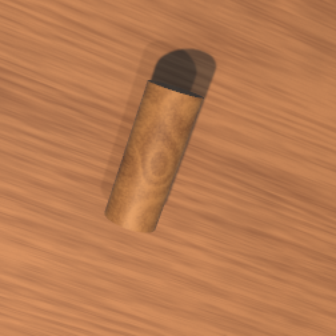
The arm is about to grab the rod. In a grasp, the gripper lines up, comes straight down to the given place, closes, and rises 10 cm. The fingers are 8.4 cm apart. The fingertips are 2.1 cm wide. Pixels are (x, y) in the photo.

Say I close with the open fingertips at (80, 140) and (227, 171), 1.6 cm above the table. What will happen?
It's held firmly, and lifts cleanly.
